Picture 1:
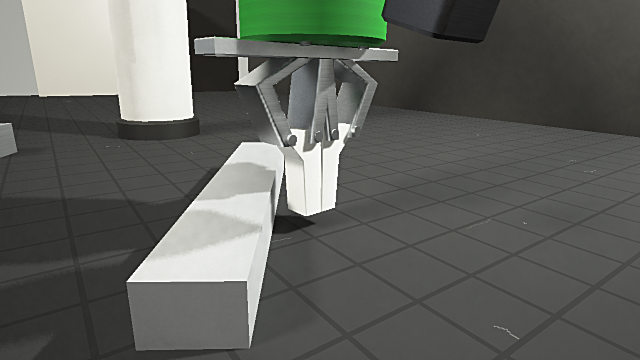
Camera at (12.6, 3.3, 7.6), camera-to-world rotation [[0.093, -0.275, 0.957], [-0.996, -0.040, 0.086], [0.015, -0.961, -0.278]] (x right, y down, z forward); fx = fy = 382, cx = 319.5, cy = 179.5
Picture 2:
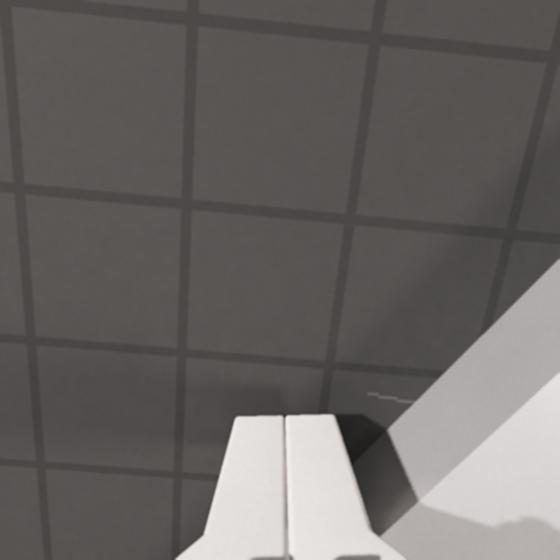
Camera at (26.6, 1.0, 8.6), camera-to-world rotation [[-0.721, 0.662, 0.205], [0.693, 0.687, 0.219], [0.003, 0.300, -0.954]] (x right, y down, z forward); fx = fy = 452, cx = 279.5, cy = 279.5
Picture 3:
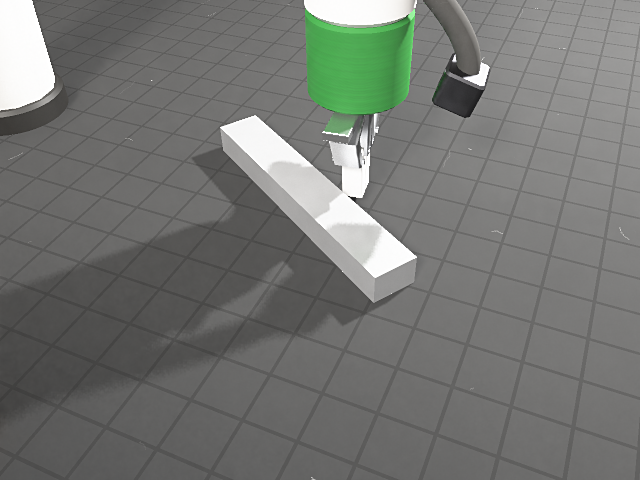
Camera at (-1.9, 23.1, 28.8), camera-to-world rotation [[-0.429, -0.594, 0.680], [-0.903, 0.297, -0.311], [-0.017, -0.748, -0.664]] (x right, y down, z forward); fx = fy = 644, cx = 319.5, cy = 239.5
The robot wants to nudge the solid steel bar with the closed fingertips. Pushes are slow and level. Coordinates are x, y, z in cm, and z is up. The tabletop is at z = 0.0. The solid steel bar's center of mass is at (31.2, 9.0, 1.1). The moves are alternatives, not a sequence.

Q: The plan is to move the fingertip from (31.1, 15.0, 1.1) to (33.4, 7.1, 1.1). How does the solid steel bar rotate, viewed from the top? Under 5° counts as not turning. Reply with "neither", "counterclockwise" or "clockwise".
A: clockwise

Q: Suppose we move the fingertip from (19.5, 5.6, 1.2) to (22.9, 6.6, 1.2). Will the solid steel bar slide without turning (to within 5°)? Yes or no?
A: Yes

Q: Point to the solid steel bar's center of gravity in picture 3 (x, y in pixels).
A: (306, 196)
